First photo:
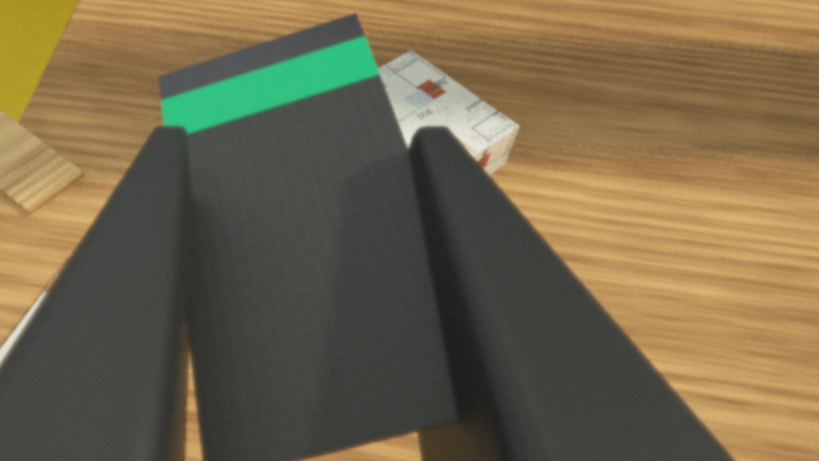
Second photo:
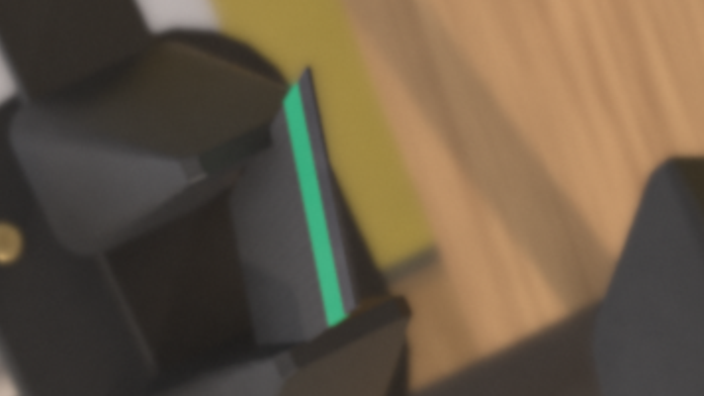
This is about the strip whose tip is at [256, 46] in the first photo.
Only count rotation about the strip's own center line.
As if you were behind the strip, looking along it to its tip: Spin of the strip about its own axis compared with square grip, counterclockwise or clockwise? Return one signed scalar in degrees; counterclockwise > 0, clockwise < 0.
16
